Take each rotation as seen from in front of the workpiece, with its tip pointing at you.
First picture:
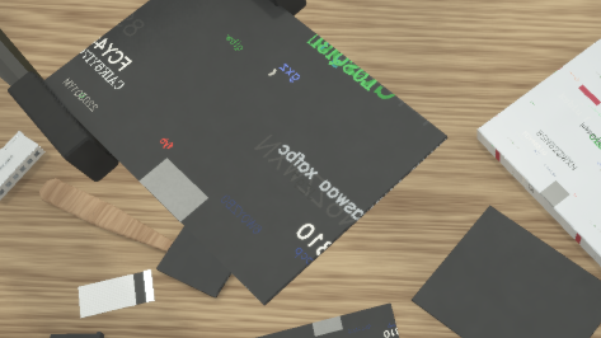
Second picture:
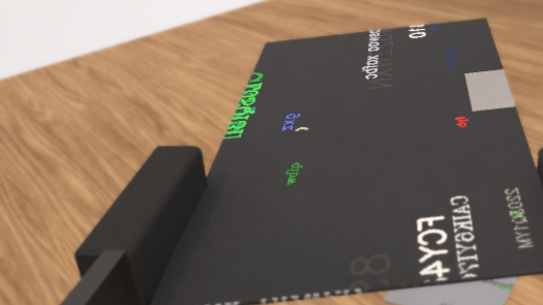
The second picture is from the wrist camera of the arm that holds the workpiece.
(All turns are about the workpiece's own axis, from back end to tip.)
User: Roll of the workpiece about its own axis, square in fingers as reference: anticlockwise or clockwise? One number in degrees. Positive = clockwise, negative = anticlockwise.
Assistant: 5
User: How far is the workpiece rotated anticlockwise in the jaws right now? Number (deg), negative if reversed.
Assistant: -5
